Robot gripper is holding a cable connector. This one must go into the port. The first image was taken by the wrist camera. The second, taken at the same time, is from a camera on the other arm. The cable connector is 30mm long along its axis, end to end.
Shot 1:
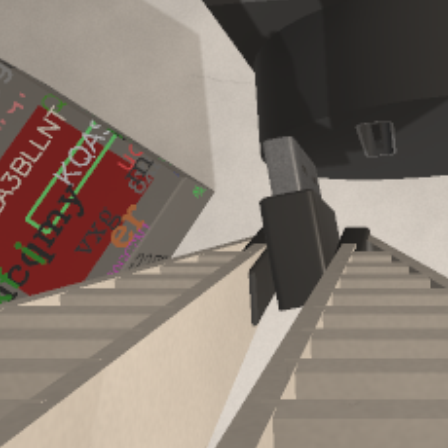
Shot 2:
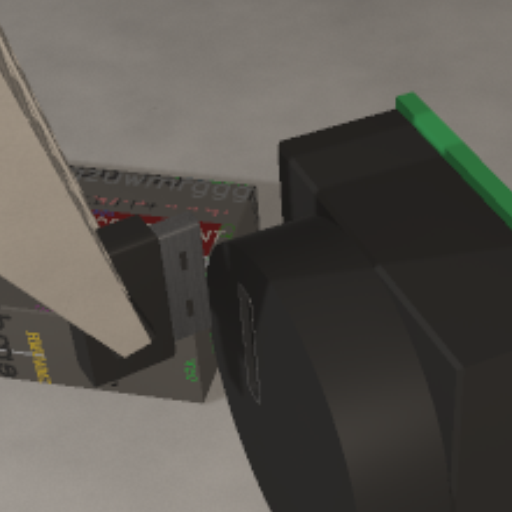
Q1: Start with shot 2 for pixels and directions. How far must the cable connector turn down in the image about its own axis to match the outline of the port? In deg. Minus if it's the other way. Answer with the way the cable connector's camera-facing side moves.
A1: 0.0

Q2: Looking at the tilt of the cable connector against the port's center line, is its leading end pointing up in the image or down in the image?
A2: Up

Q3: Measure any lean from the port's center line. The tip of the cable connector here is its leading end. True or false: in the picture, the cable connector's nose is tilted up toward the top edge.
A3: True

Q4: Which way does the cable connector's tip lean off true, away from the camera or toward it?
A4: Away

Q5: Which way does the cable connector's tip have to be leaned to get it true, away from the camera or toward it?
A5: Toward

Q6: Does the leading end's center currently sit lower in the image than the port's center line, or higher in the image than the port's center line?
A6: Higher

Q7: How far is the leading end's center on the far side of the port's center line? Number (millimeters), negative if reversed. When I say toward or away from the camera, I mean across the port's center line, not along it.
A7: 6

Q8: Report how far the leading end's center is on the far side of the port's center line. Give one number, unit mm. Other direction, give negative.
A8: 6

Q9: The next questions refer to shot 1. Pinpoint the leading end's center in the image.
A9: (291, 154)

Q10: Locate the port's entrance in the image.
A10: (377, 140)

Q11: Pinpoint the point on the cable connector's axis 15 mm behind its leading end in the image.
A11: (305, 227)

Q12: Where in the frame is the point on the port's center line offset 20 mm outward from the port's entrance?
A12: (386, 231)

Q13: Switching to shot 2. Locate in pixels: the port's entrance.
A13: (249, 345)

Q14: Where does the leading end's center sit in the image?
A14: (200, 270)

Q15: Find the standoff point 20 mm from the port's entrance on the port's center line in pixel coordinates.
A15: (164, 374)

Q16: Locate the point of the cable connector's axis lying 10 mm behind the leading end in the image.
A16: (160, 286)

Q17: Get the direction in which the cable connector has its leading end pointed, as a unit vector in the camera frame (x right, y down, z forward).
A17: [0.84, -0.40, 0.37]

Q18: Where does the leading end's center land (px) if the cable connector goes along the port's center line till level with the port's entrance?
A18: (215, 265)

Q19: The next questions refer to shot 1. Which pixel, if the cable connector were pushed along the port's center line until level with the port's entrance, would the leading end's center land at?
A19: (290, 137)
